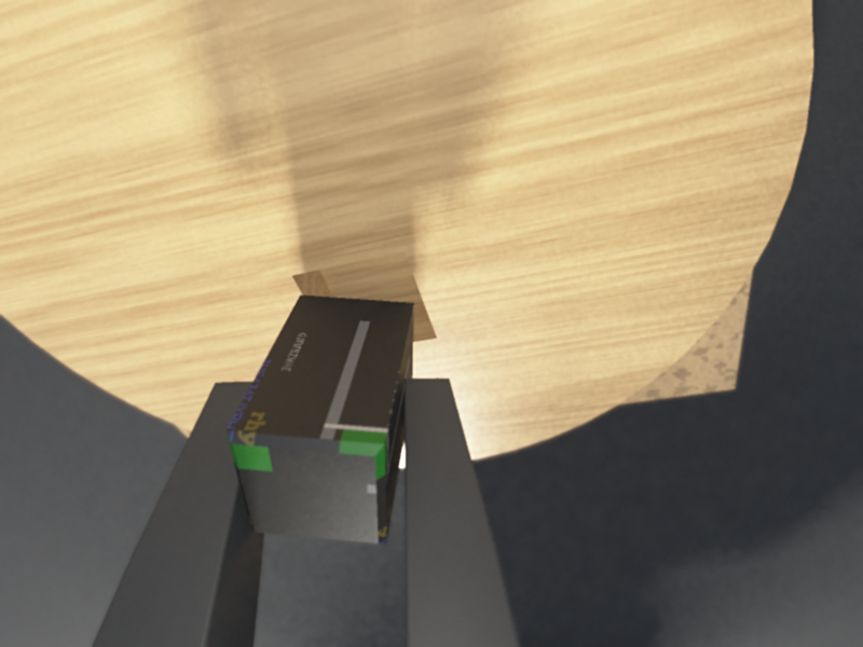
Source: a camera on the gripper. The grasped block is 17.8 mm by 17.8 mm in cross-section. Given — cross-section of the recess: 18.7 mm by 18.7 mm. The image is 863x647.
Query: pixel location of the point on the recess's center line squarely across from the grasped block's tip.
(364, 323)
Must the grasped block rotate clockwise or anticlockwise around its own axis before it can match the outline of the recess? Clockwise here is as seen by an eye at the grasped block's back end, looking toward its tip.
Anticlockwise
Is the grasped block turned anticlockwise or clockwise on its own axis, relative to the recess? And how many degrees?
17° clockwise
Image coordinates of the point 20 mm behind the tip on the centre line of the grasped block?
(332, 428)
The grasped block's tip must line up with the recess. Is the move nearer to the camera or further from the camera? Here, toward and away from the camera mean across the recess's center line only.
Nearer
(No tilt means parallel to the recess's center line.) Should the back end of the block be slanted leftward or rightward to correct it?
It should be slanted rightward.
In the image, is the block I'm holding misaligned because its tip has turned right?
Yes
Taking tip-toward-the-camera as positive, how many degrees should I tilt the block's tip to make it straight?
8 degrees
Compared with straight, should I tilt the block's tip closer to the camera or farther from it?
Closer to the camera.
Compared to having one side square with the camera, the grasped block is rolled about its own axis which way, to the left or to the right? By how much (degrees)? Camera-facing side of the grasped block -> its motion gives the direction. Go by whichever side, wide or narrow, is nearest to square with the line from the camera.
17° left
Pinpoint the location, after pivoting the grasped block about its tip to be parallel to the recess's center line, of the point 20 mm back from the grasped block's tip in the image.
(341, 444)
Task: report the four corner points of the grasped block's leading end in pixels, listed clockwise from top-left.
(308, 297), (408, 304), (407, 382), (317, 375)
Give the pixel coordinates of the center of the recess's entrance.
(367, 308)
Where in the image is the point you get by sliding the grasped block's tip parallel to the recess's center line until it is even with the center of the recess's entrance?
(363, 326)
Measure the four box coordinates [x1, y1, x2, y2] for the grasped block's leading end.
[308, 297, 408, 382]
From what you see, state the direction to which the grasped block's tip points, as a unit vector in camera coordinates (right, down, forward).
[0.08, -0.56, 0.82]
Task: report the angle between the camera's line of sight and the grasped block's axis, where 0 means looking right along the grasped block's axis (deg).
38
